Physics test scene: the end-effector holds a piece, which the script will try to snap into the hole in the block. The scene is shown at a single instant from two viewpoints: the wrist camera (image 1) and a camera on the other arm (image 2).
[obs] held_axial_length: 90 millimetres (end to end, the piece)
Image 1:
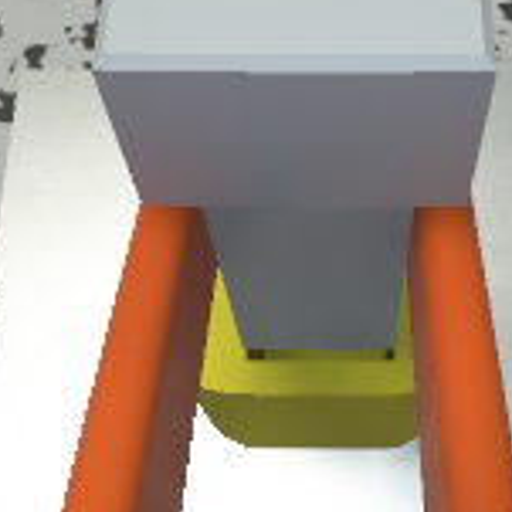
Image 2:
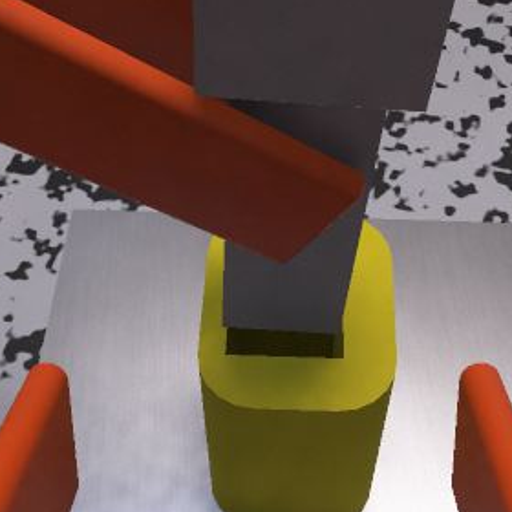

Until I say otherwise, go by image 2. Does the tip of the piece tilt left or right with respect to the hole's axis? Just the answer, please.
Left

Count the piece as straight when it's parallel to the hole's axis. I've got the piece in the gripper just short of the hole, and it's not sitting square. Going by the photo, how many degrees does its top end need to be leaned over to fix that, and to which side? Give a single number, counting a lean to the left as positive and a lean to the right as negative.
3°

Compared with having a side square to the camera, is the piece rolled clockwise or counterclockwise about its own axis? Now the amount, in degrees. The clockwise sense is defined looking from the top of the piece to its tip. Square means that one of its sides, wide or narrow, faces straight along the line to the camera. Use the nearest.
Counterclockwise, 4°
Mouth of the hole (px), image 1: (320, 291)
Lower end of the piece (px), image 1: (319, 280)
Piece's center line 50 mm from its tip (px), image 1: (309, 129)
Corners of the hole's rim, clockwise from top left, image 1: (249, 222), (392, 222), (395, 361), (245, 360)
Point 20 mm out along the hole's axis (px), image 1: (318, 252)
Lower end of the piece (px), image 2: (282, 282)
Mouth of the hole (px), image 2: (286, 307)
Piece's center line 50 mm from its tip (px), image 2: (303, 97)
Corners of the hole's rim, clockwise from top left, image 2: (232, 260), (342, 263), (343, 358), (225, 354)
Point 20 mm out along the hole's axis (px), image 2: (287, 248)
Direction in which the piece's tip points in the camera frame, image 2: [-0.07, 0.62, 0.78]
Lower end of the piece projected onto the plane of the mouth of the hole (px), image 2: (281, 307)
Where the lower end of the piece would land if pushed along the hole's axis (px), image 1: (320, 296)

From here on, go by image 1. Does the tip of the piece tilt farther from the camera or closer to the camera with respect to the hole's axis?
Closer

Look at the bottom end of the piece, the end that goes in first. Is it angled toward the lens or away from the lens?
toward
